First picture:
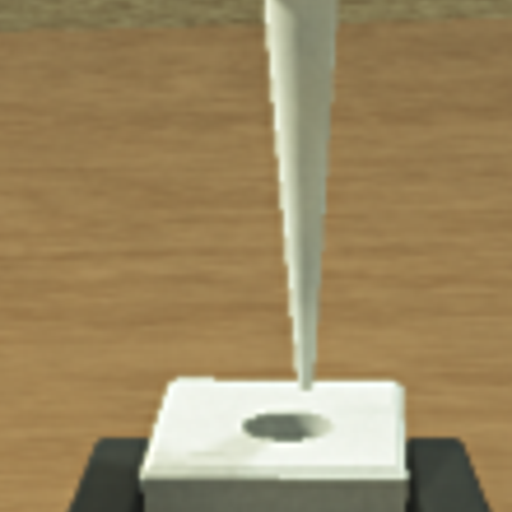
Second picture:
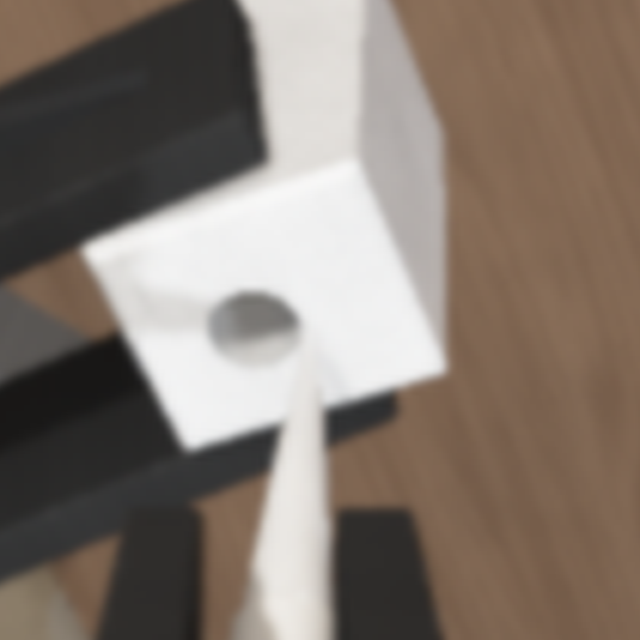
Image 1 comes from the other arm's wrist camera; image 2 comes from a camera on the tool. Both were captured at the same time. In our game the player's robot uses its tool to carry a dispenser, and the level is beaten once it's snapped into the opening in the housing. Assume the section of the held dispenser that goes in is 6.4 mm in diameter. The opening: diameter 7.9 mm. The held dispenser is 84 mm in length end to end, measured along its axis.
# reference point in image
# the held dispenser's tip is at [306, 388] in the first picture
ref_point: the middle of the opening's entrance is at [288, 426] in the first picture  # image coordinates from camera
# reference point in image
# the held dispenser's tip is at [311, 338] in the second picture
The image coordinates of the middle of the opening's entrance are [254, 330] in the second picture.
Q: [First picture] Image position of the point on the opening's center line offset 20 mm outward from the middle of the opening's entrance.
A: [287, 185]

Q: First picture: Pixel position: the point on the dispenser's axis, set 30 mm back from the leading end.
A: [301, 23]

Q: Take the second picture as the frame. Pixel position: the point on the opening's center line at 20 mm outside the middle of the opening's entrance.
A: [240, 476]

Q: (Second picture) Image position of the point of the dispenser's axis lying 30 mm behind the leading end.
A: [291, 569]

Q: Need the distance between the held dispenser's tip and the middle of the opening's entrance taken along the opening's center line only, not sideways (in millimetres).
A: 1.8 mm

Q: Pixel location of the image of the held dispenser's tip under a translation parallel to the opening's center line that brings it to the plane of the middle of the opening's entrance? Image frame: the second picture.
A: [312, 326]

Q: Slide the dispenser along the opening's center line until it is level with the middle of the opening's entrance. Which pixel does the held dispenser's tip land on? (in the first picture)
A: [305, 408]

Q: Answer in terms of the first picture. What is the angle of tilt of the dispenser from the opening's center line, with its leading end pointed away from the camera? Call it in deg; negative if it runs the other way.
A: 1

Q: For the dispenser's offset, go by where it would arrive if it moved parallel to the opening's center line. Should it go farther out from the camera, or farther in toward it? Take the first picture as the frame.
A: Farther in toward the camera, 4.5 mm.

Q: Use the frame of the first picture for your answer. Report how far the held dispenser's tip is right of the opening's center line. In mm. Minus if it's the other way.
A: 1.5

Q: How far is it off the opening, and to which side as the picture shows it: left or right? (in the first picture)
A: 1.5 mm to the right

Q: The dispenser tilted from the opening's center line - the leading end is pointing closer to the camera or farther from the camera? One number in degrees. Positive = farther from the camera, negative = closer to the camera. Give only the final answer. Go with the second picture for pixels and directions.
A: 0

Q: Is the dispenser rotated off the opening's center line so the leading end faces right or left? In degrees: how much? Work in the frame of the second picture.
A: right, 1 degree
